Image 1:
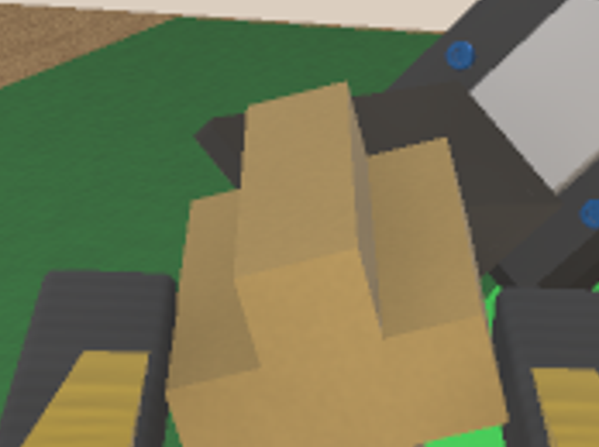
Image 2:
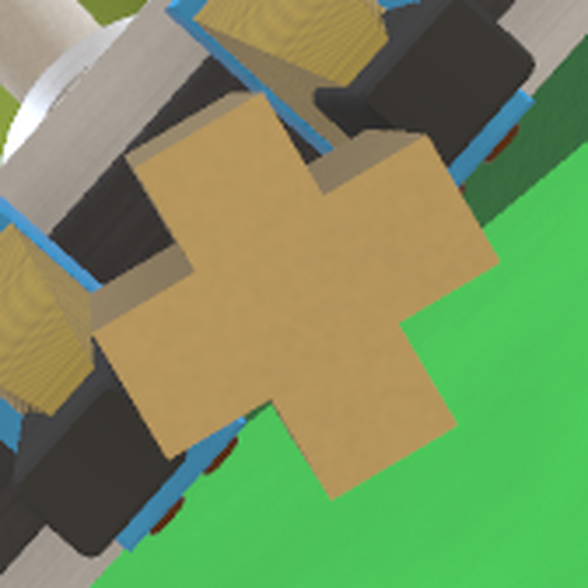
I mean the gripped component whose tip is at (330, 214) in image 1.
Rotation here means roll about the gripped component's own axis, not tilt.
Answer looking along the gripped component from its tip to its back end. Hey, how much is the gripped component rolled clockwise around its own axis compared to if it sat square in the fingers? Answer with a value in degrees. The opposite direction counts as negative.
17
